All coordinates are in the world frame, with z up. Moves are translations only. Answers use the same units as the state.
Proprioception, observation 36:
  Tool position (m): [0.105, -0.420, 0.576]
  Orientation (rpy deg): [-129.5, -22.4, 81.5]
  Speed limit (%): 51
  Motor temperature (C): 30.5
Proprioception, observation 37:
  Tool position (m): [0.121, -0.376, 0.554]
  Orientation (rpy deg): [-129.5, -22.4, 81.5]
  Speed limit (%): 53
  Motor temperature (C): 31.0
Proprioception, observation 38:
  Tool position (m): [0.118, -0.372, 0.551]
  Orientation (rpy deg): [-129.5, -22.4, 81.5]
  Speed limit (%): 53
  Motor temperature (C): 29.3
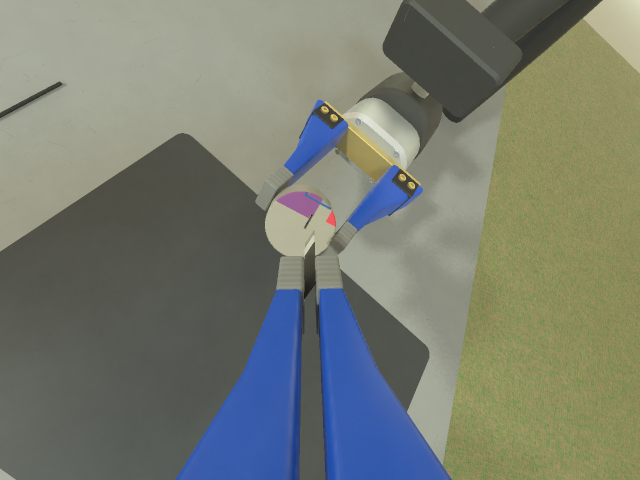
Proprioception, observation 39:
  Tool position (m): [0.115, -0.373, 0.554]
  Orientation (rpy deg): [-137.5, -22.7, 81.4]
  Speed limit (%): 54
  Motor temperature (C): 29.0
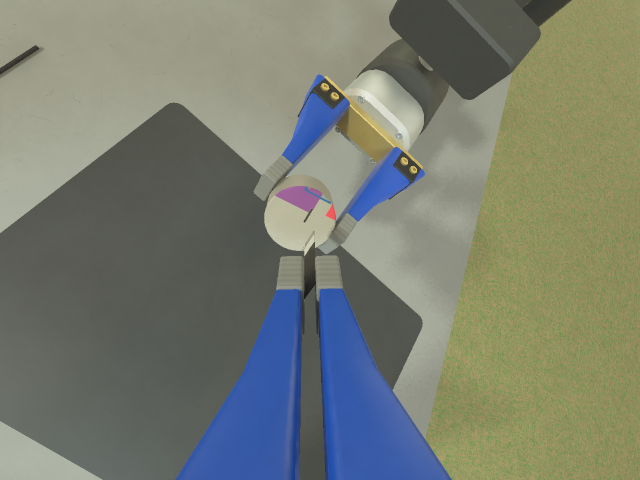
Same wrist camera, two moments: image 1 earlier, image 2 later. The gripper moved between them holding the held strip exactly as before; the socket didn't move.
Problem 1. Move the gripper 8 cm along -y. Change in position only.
[0.000, -0.080, 0.000]

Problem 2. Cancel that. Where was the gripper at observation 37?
[0.121, -0.376, 0.554]
